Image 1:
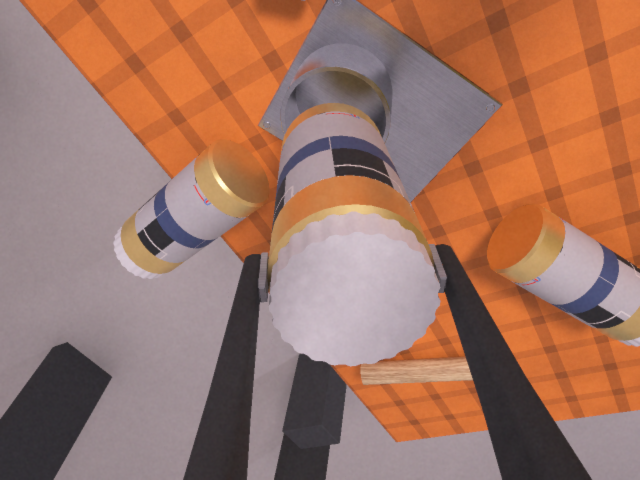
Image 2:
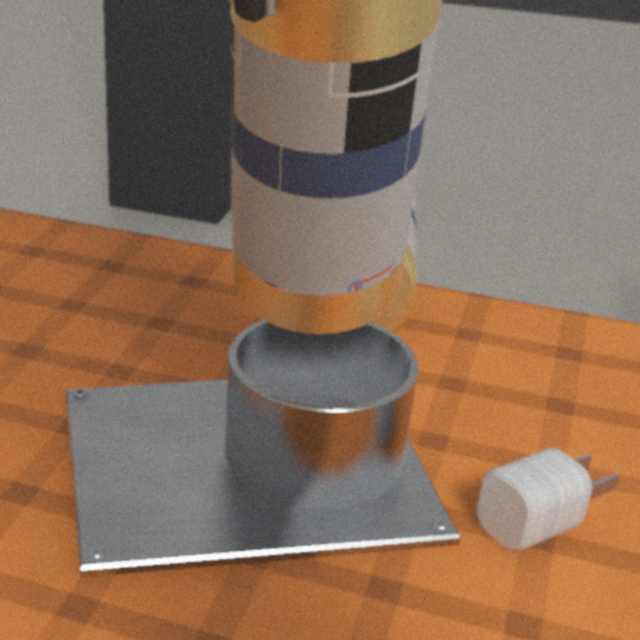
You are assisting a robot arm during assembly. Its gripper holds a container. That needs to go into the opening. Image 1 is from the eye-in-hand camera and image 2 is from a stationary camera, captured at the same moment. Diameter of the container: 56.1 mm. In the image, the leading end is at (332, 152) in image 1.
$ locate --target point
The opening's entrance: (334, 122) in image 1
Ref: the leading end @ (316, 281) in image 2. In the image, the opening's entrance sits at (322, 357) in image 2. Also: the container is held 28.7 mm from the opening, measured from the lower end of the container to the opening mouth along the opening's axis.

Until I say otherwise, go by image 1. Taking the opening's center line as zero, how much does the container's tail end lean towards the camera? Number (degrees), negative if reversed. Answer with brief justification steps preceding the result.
If it were straight, the container would be seen about 30° from end-on
It's seen about 21° from end-on
Its tail end leans 30 - 21 = 9° towards the camera, so its leading end points away from the camera
Answer: 9
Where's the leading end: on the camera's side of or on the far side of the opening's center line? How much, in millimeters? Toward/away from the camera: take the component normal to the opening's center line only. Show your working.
Image 1: leading end at (332, 152), opening at (334, 122)
Image 2: leading end at (316, 281), opening at (322, 357)
Let g be the gap along the axis, d the offset away from image 1's camera, and s the offset to the right in image 1
s ≈ 3.2 mm
In image 1 it looks 16.1 mm out along the axis: 0.44 g + 0.9 d - 0.01 s = 16.1
In image 2 it looks 25.4 mm out along the axis: 0.86 g + 0.42 d - 0.29 s = 25.4
Solving: g = 28.7 mm, d = 3.9 mm
Answer: far side, 3.9 mm
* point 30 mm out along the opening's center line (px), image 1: (327, 146)
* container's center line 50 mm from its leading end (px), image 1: (337, 192)
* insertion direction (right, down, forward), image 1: [0.15, -0.63, 0.76]
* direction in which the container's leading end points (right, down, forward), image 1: [-0.03, -0.53, 0.85]
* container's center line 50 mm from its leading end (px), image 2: (324, 153)
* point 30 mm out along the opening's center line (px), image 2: (330, 280)
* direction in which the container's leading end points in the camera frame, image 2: [0.03, 0.68, 0.73]
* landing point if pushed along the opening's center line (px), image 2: (309, 354)
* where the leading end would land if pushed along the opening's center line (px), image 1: (338, 129)
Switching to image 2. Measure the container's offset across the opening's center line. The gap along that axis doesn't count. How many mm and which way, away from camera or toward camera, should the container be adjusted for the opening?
1.5 mm toward the camera.
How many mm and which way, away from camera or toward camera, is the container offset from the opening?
1.5 mm away from the camera.
